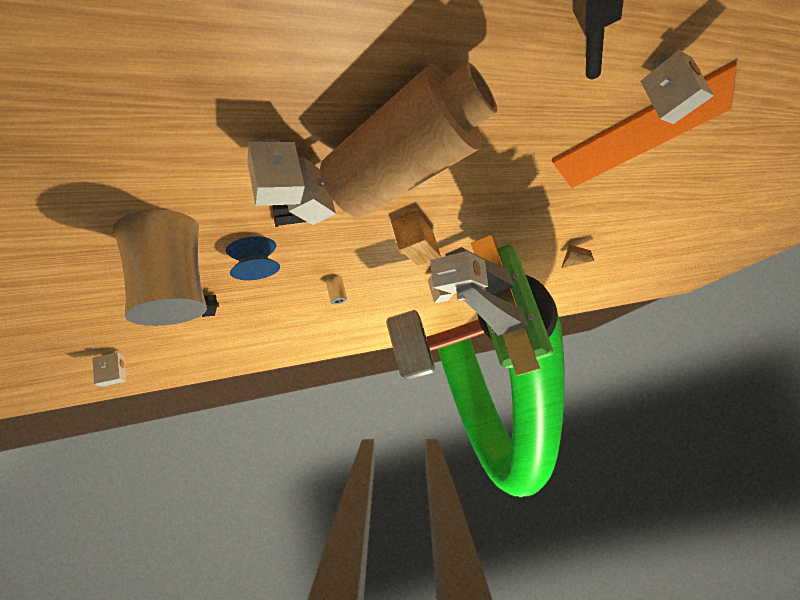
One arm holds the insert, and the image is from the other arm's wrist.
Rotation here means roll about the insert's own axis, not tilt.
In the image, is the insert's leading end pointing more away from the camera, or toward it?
toward
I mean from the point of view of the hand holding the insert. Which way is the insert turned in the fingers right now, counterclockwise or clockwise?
counterclockwise
